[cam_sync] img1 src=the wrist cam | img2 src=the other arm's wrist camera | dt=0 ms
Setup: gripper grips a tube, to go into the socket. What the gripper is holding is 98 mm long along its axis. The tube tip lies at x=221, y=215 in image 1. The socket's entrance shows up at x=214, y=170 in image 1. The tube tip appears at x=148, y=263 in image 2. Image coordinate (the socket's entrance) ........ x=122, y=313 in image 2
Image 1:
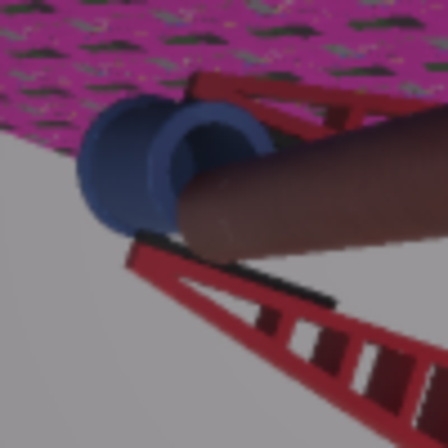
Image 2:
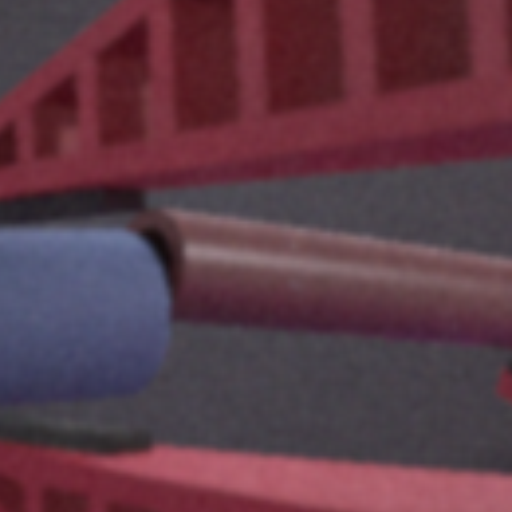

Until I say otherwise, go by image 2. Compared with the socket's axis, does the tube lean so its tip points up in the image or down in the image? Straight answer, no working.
Up

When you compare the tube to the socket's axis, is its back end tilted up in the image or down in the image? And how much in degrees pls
Down, 5°

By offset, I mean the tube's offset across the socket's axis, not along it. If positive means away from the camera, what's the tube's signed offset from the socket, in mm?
-2.2 mm

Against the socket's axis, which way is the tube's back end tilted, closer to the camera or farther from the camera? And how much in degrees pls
Farther, 3°

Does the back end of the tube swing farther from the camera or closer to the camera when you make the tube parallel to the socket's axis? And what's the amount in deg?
Closer, 3°
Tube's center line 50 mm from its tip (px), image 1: x=381, y=184
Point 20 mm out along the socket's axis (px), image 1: x=271, y=173
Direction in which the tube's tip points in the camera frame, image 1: [-0.49, 0.09, 0.87]
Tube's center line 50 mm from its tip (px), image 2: x=432, y=296
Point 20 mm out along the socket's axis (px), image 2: x=257, y=309
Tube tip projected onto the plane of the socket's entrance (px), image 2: x=132, y=264
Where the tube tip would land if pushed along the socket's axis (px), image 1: x=215, y=214

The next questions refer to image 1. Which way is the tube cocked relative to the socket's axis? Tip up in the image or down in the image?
Down

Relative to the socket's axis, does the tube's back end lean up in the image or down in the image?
Up
